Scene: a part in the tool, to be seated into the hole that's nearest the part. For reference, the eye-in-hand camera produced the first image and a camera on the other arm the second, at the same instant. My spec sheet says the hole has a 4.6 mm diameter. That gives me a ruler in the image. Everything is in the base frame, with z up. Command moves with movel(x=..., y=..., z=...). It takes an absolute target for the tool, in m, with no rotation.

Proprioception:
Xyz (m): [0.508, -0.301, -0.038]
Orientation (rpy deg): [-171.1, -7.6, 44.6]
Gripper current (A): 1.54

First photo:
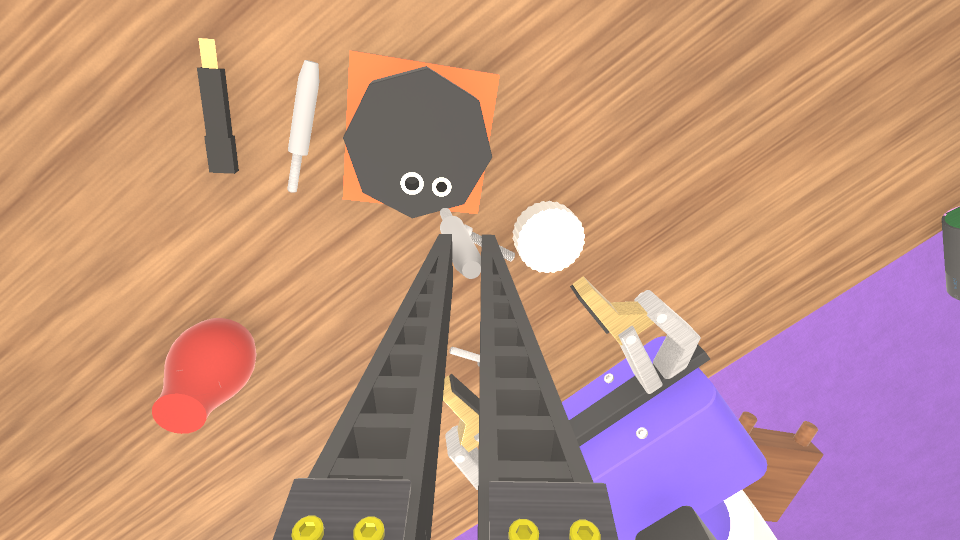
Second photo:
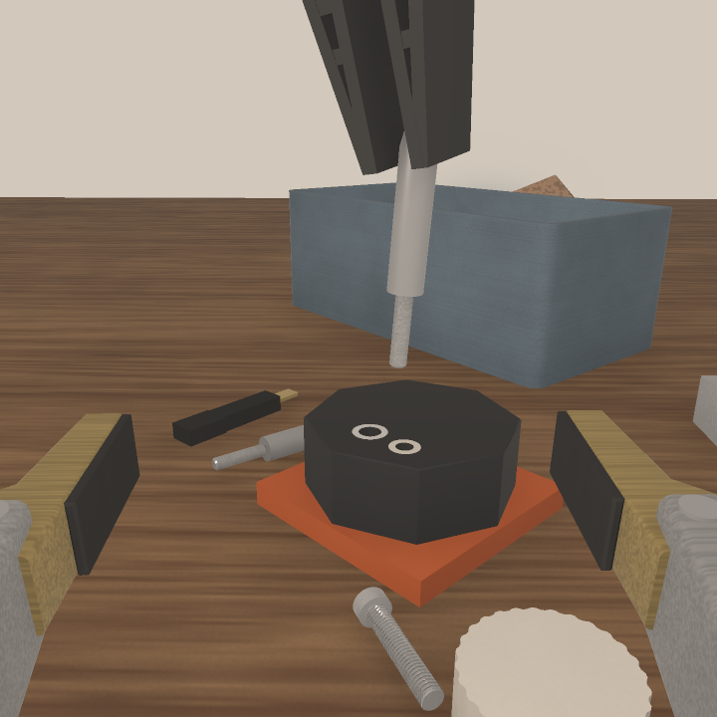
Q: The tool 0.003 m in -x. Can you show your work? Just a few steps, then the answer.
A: Now at [0.508, -0.301, -0.038]
Move by [-0.003, 0.000, 0.000]
x: 0.508 - 0.003 = 0.505
y: -0.301 + 0.000 = -0.301
z: -0.038 + 0.000 = -0.038
So: movel(x=0.505, y=-0.301, z=-0.038)
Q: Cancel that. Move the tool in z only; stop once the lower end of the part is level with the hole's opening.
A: movel(x=0.508, y=-0.301, z=-0.060)
